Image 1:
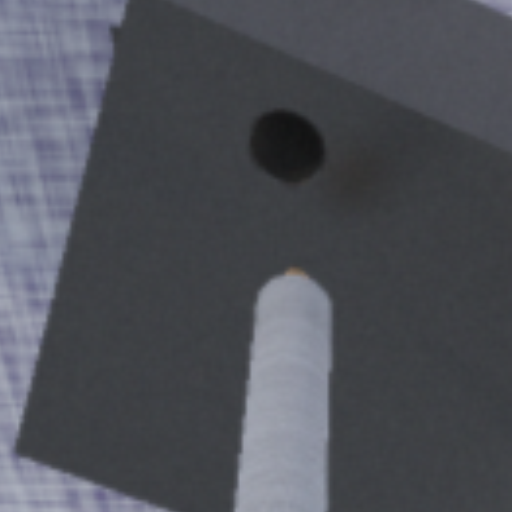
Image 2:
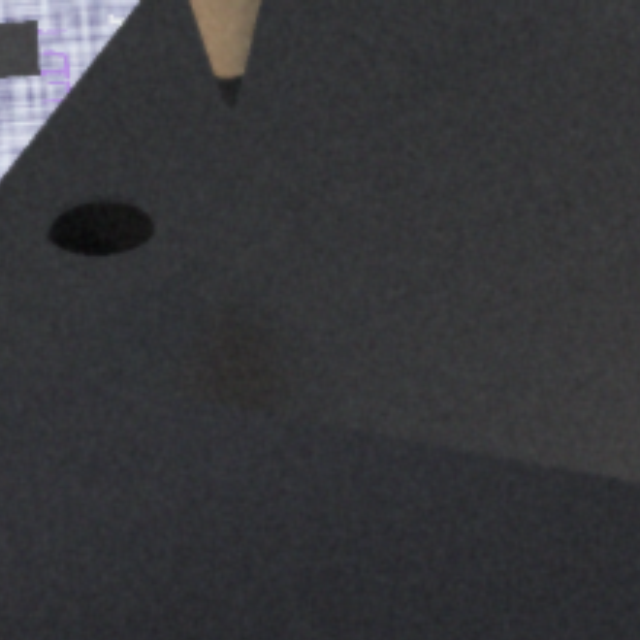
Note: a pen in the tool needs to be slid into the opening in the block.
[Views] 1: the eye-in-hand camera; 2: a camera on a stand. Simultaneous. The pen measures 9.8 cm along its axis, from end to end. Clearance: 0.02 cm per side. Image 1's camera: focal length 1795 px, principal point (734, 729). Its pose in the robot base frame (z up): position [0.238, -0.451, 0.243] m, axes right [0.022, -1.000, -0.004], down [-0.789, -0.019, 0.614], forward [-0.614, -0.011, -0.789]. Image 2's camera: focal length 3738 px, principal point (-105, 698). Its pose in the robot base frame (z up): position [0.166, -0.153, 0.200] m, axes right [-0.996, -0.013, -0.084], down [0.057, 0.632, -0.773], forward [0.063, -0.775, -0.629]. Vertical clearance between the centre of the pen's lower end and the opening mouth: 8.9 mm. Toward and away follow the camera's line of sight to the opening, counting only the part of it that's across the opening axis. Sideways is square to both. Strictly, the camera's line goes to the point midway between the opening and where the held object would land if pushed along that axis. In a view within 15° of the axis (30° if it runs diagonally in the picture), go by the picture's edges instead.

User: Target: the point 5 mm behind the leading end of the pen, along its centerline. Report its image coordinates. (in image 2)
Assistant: (227, 43)
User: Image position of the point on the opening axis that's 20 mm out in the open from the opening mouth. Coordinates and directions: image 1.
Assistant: (247, 217)
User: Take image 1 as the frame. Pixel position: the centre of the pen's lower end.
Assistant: (296, 268)
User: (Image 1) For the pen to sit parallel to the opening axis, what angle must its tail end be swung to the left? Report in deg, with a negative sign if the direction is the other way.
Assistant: 8
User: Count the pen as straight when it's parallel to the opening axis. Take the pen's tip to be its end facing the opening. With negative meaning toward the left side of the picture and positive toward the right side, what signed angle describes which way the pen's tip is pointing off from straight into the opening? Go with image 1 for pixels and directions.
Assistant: -8°
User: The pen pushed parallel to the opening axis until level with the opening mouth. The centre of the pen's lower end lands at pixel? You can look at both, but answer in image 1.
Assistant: (311, 237)
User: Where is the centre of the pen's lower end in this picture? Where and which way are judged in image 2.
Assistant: (230, 105)
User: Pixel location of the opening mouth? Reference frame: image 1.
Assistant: (286, 148)
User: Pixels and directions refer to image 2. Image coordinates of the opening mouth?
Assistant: (101, 224)
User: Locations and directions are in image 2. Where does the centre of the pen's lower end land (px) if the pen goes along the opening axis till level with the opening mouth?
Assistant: (233, 205)
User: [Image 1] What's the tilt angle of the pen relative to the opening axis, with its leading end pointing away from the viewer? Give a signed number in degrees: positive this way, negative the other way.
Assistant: 6
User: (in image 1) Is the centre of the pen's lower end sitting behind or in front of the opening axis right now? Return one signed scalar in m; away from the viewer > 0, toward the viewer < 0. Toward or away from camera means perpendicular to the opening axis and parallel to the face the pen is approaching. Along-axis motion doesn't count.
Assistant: 0.0080
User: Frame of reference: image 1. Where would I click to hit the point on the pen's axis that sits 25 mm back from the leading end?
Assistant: (290, 367)
